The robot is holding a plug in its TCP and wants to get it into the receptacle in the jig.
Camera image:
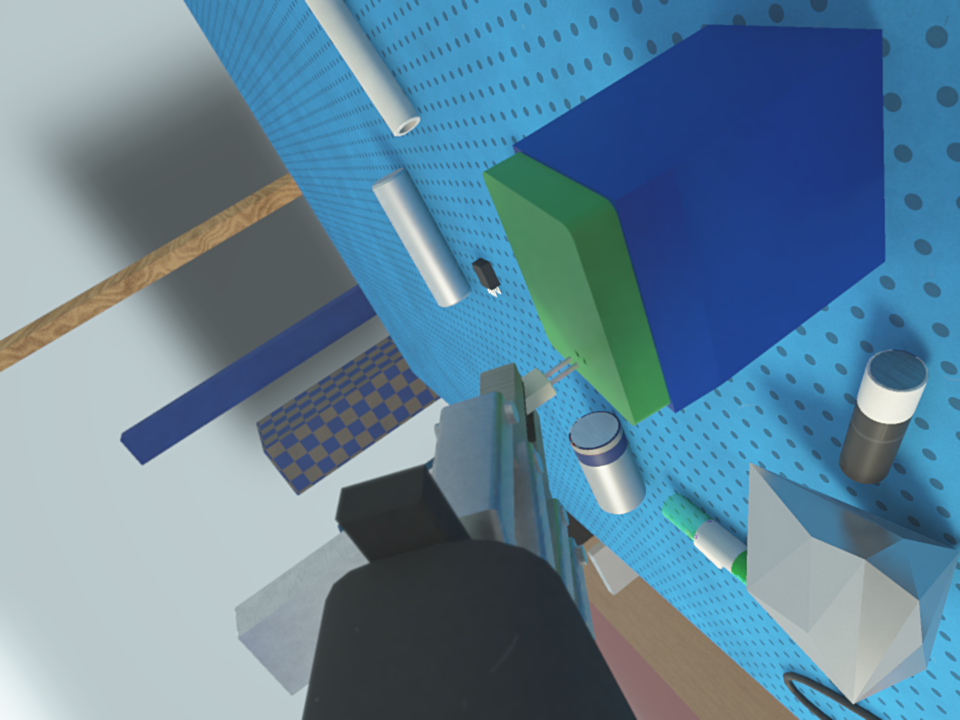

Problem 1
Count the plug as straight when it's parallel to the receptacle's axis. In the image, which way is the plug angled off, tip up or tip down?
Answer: Tip up
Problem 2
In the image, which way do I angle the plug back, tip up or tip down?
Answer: Tip down
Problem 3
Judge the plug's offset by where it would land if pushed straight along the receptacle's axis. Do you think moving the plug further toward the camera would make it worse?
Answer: No
